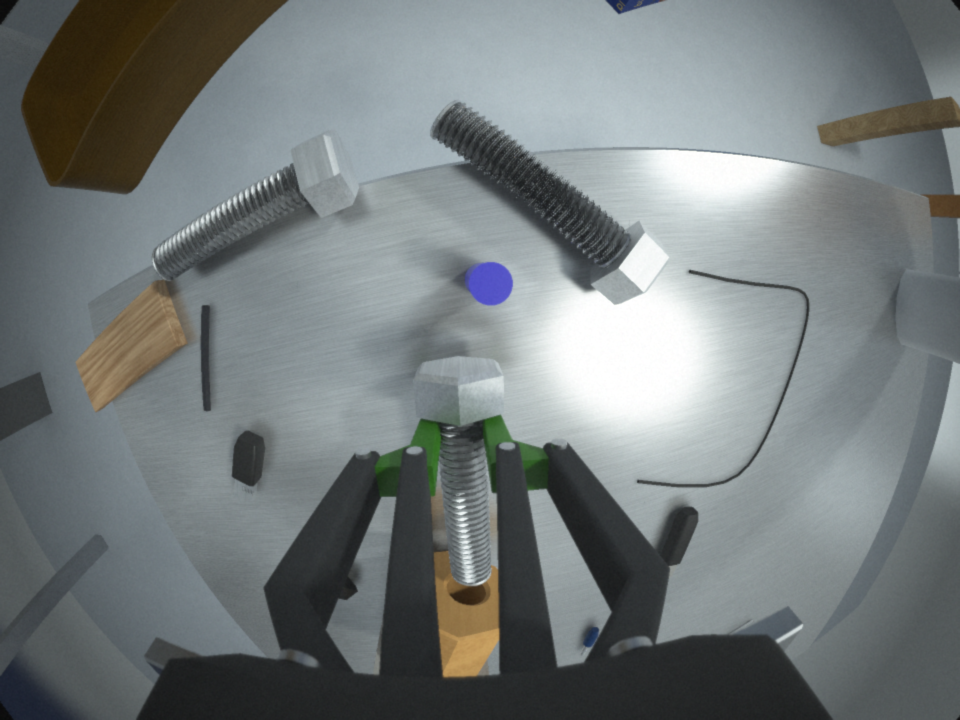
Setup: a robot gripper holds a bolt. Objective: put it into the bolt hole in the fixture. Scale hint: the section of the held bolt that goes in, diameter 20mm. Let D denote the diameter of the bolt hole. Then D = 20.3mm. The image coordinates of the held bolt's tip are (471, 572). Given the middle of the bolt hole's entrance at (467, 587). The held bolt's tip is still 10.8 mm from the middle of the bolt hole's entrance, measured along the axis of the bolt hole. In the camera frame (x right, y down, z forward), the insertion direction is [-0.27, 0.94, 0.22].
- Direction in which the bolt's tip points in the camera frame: [0.03, 0.97, 0.24]
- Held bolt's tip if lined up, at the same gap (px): (472, 574)
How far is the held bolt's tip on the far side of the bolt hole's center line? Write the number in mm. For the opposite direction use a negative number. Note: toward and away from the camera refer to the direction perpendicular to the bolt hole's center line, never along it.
+0.6
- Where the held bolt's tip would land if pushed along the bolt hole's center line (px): (466, 586)
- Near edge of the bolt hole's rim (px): (462, 601)
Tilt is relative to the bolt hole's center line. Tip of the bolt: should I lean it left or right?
Left.
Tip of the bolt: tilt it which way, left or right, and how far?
17° to the left
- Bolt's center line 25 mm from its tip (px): (468, 535)
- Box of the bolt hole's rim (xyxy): [447, 573, 486, 602]
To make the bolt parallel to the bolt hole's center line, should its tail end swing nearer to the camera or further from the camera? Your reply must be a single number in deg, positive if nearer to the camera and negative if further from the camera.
-5
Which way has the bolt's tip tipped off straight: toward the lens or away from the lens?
Away from the lens, by 5°.
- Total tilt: 17°
